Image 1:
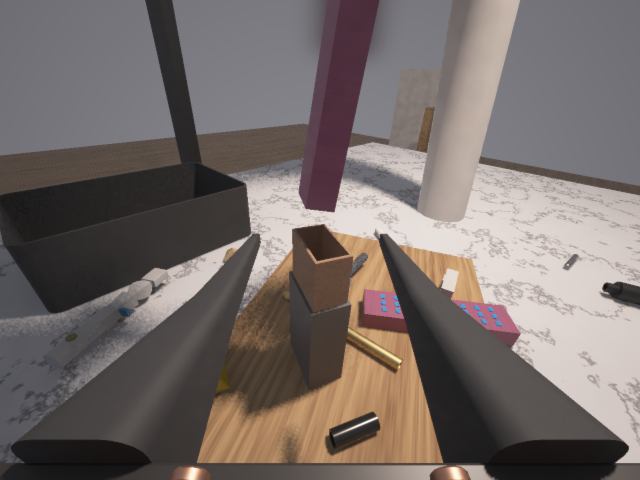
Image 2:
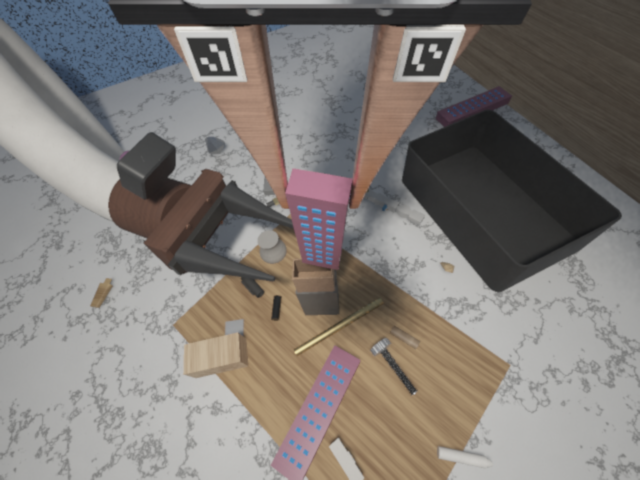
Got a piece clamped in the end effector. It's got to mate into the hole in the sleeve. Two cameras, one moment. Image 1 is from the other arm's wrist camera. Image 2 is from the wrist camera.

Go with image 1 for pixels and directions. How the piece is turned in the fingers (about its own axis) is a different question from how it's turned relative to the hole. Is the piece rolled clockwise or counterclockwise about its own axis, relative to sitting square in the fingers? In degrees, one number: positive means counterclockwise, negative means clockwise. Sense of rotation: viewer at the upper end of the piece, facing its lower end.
-12
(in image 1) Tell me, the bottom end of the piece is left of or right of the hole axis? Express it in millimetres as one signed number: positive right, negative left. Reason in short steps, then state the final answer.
Lower end at (314, 201), hole at (320, 240)
Gap along the axis ≈ 19.5 mm
Pushed straight in, it lands at (313, 232)
Its miss has a component of 7.2 px left
Scale that way ≈ 1.71 px/mm
Offset = 7.2 / 1.71 = 4.2 mm
So: -4.2
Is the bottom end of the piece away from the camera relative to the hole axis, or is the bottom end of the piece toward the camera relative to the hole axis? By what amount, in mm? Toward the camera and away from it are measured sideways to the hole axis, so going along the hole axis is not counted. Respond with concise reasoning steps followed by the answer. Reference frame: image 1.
Image 1: lower end at (314, 201), hole at (320, 240)
Image 2: lower end at (321, 258), hole at (312, 267)
Let g be the gap along the axis, d the offset away from image 1's camera, and s the offset to the right in image 1
s ≈ -4.2 mm
In image 1 it looks 21.8 mm out along the axis: 0.86 g + 0.52 d + 0.01 s = 21.8
In image 2 it looks 6.2 mm out along the axis: 0.45 g - 0.55 d - 0.71 s = 6.2
Solving: g = 19.4 mm, d = 10.0 mm
So: 10.0 mm away
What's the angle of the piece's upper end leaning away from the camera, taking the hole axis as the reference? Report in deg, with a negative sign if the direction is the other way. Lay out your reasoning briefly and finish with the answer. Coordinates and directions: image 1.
If it were straight, the piece would be seen about 67° from end-on
It's seen about 75° from end-on
Its upper end leans 75 - 67 = 8° away from the camera, so its lower end points toward the camera
So: 8
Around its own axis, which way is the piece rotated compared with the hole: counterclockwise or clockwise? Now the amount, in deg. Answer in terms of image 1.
13° clockwise
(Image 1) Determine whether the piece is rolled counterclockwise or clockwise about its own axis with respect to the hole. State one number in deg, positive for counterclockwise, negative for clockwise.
-13
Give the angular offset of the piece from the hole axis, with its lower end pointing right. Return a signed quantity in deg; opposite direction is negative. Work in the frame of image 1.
-8
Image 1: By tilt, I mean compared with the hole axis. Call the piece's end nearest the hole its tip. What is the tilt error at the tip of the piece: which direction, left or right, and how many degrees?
Left, 8°
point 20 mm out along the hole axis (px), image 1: (322, 208)
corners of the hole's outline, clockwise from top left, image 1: (295, 229), (323, 224), (349, 254), (317, 261)
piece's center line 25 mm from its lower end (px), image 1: (323, 156)
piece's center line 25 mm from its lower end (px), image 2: (321, 249)
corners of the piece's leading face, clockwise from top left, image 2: (306, 246), (341, 253), (337, 269), (302, 262)
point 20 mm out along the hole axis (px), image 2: (309, 258)
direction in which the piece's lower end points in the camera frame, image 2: [0.02, 0.35, 0.94]
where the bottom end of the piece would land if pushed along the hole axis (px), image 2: (323, 267)
